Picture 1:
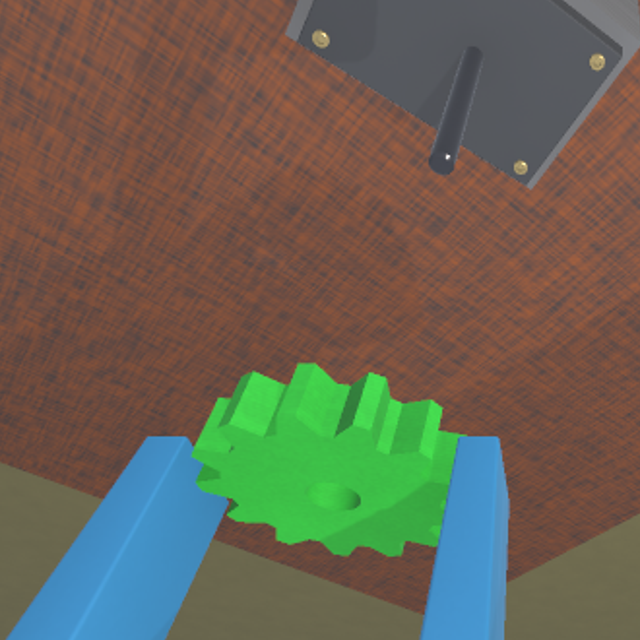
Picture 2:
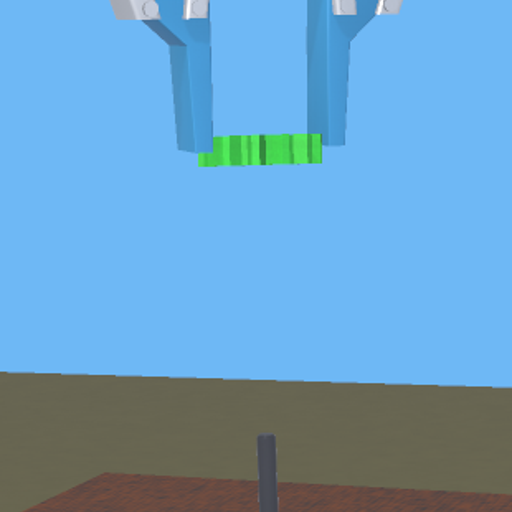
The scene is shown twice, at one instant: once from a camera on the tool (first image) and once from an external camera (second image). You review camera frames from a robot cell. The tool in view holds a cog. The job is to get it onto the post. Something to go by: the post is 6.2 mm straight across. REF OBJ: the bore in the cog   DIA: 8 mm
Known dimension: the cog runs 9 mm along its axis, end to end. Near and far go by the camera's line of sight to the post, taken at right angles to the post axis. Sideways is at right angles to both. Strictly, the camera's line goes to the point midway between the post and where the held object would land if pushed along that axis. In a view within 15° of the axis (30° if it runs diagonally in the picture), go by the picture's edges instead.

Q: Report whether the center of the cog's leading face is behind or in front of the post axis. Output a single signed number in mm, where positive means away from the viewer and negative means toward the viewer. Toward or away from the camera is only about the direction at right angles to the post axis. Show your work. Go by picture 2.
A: Picture 2: leading end at (260, 165), post at (266, 434)
Picture 1: leading end at (349, 447), post at (440, 165)
Let g be the gap along the axis, d the offset away from picture 2's camera, and s the offset to the right in picture 2
s ≈ 1.2 mm
In picture 2 it looks 83.9 mm out along the axis: 0.98 g + 0.19 d = 83.9
In picture 1 it looks 45.0 mm out along the axis: 0.53 g + 0.85 d + 0.01 s = 45.0
Solving: g = 85.7 mm, d = -0.5 mm
=> -0.5
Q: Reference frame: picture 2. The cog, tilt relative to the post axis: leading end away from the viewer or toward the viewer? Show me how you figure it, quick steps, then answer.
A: If it were straight, the cog would be seen about 87° from end-on
It's seen about 90° from end-on
Its back end leans 90 - 87 = 3° away from the viewer, so its leading end points toward the viewer
=> toward
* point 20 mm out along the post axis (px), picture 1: (426, 212)
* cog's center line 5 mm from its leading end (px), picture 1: (340, 474)
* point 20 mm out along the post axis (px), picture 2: (263, 372)
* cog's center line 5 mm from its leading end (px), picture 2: (260, 148)
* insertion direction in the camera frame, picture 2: [0.04, 0.98, 0.20]
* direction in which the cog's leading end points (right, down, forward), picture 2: [0.03, 0.99, 0.15]
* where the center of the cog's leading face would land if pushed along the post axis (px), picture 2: (269, 434)
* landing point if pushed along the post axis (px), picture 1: (436, 162)
